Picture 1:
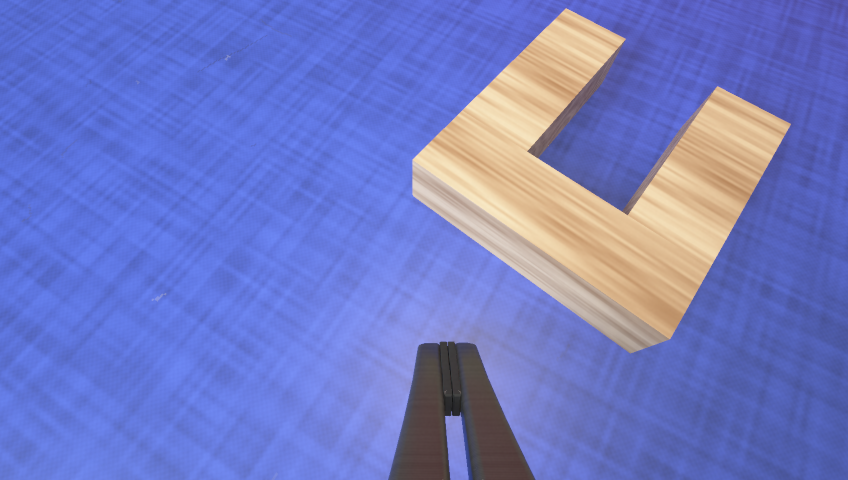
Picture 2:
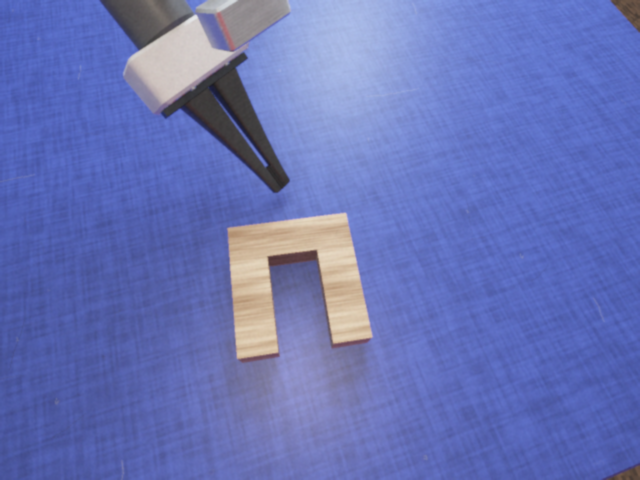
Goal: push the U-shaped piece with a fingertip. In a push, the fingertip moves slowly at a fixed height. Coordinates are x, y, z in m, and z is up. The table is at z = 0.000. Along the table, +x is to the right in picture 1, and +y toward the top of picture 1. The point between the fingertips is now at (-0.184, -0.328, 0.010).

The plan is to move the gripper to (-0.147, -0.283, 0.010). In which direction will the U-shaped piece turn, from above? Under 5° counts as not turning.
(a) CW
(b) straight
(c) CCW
b
